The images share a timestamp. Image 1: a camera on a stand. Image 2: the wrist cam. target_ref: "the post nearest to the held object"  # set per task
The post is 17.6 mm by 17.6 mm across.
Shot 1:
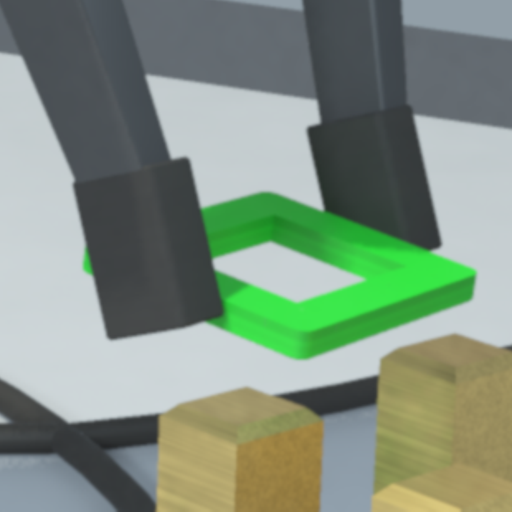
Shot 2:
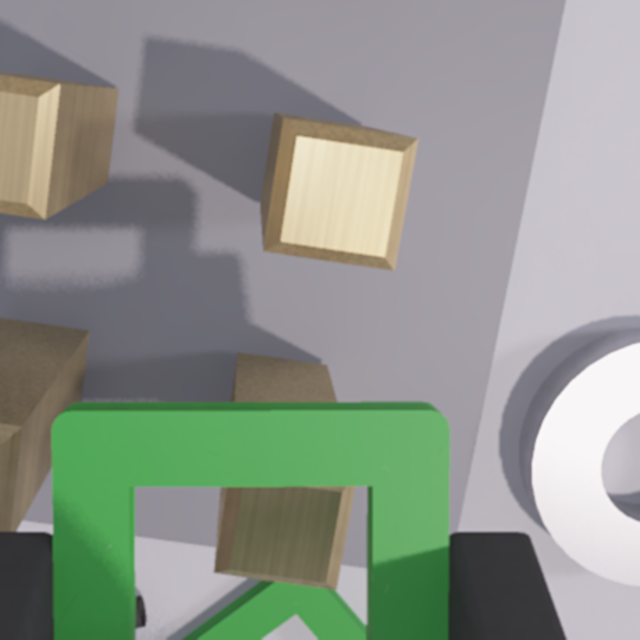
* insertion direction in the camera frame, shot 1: [-0.07, 0.98, 0.19]
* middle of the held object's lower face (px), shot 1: (281, 285)
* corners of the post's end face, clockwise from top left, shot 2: (243, 478), (342, 492), (326, 583), (229, 569)
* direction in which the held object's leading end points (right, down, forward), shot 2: [-0.01, -0.05, 1.00]
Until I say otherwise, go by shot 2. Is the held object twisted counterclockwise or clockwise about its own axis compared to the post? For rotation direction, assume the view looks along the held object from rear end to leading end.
counterclockwise
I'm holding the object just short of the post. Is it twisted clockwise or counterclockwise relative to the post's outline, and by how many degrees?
Counterclockwise, 9 degrees.
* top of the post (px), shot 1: (242, 405)
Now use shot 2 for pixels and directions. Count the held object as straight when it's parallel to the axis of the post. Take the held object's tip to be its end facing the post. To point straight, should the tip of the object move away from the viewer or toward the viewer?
toward
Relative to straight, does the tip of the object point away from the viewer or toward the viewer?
away
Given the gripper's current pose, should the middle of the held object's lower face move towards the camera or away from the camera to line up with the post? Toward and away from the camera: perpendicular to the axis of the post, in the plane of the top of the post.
away
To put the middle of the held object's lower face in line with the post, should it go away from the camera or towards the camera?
away
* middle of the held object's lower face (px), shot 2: (251, 587)
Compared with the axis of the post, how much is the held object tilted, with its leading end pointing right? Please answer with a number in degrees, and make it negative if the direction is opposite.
-1
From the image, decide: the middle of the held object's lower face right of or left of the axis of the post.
left
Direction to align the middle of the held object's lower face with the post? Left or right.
right
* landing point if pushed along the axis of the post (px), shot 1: (276, 402)
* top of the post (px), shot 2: (285, 531)
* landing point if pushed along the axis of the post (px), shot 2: (251, 512)
